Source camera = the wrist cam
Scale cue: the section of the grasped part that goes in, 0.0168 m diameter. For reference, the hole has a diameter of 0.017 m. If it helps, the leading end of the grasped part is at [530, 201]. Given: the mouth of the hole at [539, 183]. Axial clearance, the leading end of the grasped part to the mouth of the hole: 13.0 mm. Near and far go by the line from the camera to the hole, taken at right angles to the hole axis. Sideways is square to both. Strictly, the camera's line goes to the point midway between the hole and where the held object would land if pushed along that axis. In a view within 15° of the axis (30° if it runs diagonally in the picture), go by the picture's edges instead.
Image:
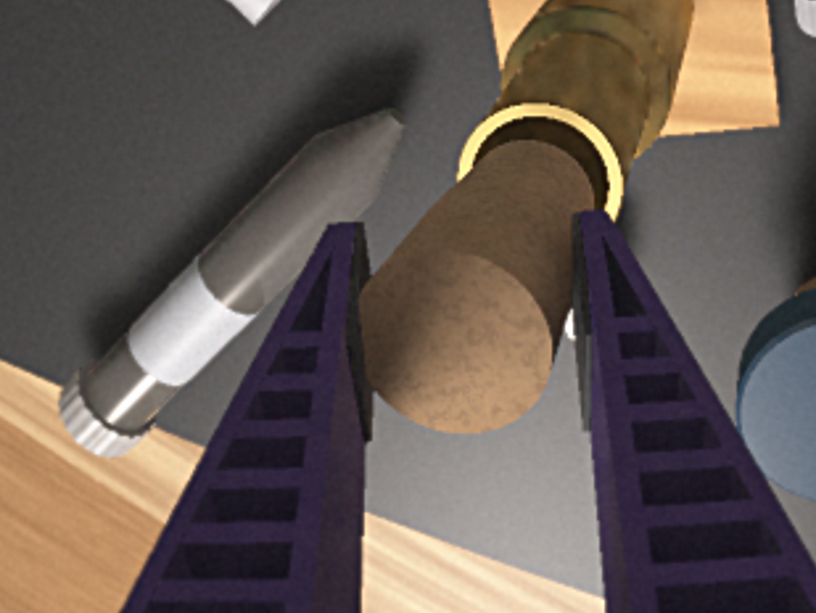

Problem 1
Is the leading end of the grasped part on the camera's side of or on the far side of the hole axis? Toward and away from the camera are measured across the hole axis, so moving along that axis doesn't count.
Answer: camera's side
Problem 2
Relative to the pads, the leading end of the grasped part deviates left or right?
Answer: right
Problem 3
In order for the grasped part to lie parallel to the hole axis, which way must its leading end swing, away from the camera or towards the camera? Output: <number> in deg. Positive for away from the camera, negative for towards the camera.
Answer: +1
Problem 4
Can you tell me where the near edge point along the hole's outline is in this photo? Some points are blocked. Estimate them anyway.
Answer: [568, 123]
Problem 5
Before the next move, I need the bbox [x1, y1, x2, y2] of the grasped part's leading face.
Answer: [467, 140, 594, 260]
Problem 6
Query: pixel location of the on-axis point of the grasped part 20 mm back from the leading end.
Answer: [489, 275]
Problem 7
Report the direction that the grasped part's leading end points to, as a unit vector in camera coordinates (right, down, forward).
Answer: [0.21, -0.37, 0.91]
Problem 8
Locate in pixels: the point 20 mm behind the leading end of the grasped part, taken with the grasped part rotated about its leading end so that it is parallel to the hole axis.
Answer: [493, 275]
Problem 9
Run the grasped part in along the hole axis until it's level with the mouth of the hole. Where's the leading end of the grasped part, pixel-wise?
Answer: [549, 162]
